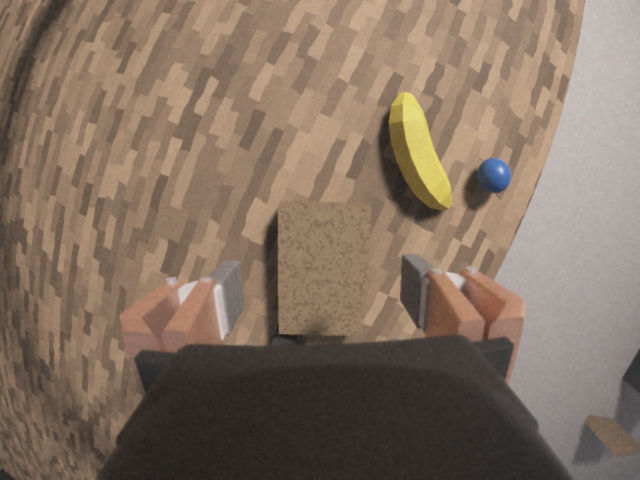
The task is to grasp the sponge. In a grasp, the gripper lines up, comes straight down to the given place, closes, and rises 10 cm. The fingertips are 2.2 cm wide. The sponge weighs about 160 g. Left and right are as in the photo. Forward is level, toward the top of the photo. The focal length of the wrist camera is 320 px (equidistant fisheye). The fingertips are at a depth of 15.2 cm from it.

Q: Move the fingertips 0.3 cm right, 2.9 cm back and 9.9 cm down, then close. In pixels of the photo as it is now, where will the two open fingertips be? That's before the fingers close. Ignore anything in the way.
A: (275, 275) and (371, 272)

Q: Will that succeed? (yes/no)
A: yes
